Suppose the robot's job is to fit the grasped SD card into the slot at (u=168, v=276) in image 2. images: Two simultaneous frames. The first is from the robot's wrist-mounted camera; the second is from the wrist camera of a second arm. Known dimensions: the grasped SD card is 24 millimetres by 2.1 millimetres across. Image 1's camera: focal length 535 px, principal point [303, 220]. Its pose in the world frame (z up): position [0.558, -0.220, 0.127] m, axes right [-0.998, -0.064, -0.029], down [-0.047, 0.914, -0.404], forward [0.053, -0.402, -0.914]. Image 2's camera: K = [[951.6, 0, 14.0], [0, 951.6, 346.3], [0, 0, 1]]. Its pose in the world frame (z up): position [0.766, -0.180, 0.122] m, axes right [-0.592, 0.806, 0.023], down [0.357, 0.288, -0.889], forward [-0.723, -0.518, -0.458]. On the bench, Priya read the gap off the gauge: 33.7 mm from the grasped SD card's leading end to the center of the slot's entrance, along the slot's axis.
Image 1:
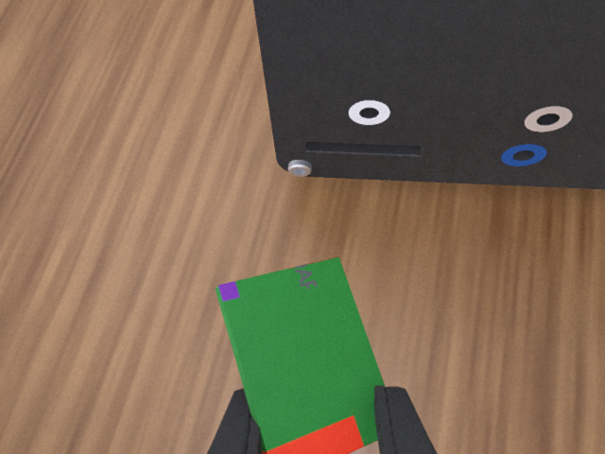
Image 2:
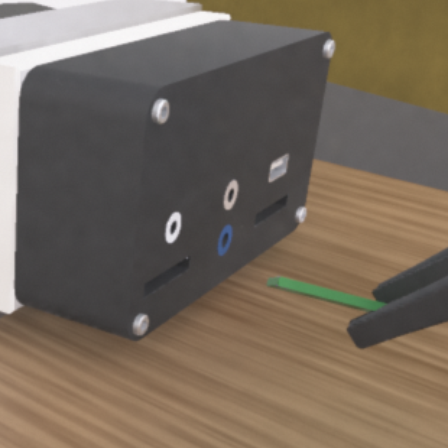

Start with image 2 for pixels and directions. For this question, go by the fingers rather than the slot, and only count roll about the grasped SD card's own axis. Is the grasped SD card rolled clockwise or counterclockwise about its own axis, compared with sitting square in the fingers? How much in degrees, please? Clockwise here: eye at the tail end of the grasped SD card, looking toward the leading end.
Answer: 26° clockwise
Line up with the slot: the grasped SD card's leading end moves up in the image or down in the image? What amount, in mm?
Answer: 5.6 mm down
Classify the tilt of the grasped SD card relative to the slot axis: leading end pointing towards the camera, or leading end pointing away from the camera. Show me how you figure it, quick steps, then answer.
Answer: If it were straight, the grasped SD card would be seen about 72° from end-on
It's seen about 96° from end-on
Its tail end leans 96 - 72 = 24° away from the camera, so its leading end points towards the camera
=> towards
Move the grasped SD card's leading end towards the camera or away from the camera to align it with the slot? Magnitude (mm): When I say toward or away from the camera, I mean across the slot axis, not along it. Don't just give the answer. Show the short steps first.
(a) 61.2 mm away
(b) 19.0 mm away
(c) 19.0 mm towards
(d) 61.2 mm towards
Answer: Image 2: leading end at [272, 281], slot at [168, 276]
Image 1: leading end at [280, 271], slot at [364, 149]
Let g be the gap along the axis, d the offset away from image 2's camera, and s the offset downward in image 2
s ≈ -5.6 mm
In image 2 it looks 23.2 mm out along the axis: 0.92 g + 0.4 d = 23.2
In image 1 it looks -14.3 mm across the axis (right is positive): 0.89 d - 0.46 s = -14.3
Solving: g = 33.5 mm, d = -19.0 mm
=> b
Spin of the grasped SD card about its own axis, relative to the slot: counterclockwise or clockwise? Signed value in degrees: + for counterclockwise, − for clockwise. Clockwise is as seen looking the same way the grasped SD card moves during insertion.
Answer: -25
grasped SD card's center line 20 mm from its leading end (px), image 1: [316, 383]
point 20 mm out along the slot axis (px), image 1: [362, 231]
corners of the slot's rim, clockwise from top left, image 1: [306, 142], [423, 146], [420, 156], [306, 151]
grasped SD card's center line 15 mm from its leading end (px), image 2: [337, 298]
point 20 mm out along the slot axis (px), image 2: [237, 295]
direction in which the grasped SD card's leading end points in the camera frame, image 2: [-0.95, -0.27, 0.14]
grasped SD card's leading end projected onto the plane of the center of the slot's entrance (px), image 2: [144, 247]
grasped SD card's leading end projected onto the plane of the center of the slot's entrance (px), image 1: [293, 112]
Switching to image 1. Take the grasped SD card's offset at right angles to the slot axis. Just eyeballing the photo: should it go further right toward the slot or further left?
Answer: It should go further right.
